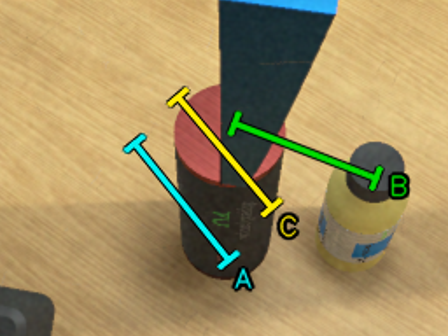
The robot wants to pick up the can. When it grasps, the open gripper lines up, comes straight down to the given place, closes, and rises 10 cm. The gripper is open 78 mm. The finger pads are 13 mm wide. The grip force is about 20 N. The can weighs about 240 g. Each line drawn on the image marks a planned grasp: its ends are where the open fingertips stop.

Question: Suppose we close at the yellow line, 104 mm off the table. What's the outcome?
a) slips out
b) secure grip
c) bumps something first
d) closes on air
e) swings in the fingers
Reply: b
